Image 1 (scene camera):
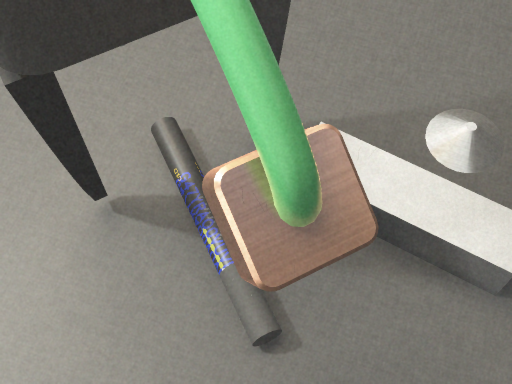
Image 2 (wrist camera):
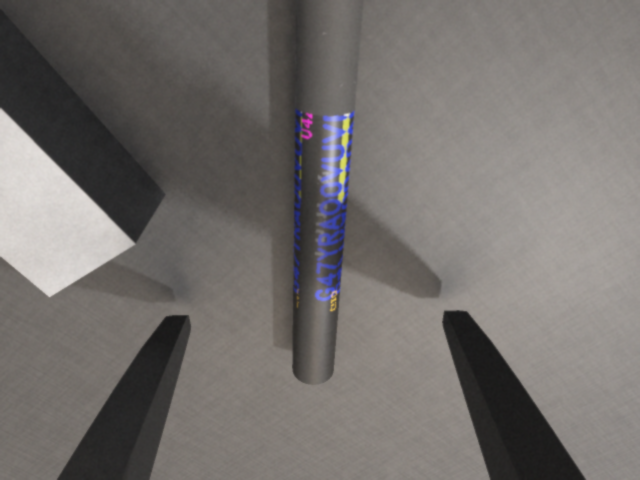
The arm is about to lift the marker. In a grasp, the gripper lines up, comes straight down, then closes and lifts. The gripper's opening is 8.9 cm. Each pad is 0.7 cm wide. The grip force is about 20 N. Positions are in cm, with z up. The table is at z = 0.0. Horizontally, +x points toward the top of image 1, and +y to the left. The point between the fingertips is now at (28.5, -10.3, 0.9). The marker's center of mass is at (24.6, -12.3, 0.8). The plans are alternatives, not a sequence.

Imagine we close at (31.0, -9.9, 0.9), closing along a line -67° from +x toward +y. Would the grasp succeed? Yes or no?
Yes

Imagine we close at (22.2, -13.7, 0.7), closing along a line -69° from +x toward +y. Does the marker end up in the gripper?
Yes.

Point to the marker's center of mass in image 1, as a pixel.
(211, 223)
